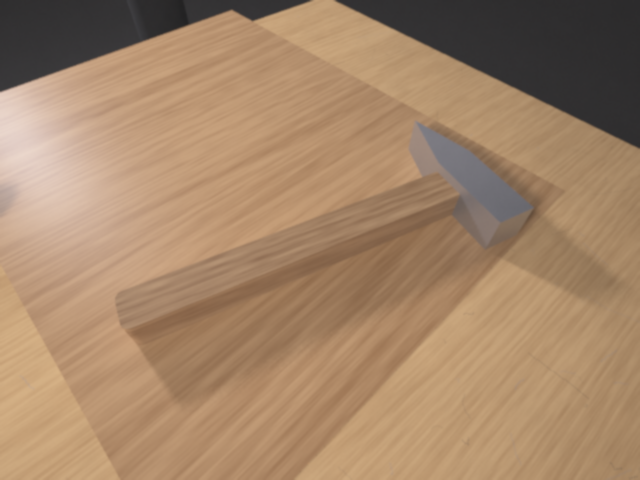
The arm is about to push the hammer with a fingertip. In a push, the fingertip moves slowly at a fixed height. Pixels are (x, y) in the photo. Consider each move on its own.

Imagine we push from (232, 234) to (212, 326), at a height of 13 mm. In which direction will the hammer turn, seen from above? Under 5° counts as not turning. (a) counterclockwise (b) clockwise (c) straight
a

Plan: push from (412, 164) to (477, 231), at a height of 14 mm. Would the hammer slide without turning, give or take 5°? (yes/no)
no

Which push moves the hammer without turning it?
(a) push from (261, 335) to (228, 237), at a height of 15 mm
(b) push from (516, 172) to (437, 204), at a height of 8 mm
(b)

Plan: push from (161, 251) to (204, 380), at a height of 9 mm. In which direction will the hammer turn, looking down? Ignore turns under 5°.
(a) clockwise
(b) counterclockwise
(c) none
b

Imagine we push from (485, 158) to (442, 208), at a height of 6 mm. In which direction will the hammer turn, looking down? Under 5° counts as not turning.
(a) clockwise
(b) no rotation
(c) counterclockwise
b
